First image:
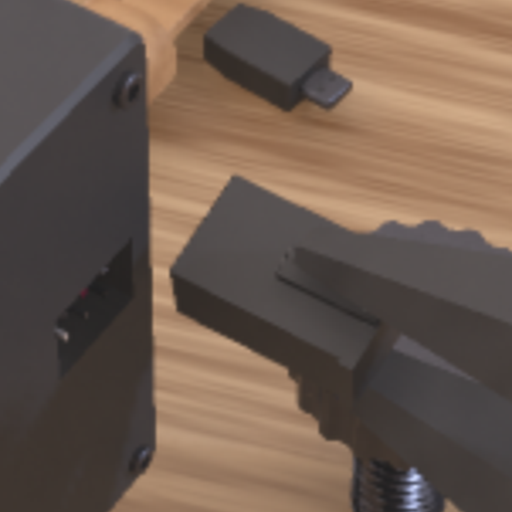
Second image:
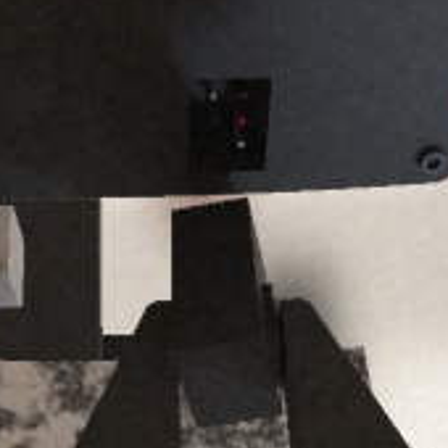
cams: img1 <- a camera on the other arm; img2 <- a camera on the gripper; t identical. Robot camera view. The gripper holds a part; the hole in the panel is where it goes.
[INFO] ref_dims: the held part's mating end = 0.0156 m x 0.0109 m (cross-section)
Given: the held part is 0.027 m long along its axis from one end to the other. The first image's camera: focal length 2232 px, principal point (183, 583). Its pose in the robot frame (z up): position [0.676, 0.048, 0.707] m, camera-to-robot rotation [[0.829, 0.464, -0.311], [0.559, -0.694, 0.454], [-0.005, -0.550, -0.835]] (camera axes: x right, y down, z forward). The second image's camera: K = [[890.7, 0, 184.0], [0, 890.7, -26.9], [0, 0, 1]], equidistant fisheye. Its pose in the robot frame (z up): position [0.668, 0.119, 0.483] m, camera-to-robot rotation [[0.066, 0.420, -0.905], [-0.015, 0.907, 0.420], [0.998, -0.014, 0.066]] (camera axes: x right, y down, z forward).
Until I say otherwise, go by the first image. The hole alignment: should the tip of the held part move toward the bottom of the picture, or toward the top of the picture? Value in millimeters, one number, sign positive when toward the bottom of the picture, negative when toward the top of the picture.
13.4
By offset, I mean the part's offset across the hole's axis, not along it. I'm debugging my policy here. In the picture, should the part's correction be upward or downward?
Downward
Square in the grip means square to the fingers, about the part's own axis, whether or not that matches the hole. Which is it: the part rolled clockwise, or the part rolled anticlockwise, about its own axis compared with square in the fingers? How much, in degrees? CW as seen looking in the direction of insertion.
12.7° anticlockwise
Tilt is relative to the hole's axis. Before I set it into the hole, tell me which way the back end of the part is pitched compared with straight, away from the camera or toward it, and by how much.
Away from the camera by 3.7°
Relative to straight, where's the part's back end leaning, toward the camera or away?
It's leaning away from the camera.
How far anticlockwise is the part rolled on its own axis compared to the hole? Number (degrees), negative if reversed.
13.2
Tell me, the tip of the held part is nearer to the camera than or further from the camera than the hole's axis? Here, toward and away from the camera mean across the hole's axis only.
Further
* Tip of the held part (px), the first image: (203, 242)
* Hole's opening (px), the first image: (95, 309)
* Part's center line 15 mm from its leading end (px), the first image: (306, 294)
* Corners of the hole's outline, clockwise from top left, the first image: (131, 237), (133, 298), (60, 380), (55, 321)
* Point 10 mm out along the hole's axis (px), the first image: (163, 344)
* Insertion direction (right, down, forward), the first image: [-0.83, -0.46, 0.31]
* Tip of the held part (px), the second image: (219, 240)
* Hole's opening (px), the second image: (228, 126)
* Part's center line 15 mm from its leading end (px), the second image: (224, 317)
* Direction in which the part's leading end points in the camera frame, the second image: [-0.01, -0.45, 0.89]
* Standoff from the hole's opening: 4.5 mm
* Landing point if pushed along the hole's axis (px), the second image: (216, 220)
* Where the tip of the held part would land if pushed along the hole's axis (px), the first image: (174, 227)
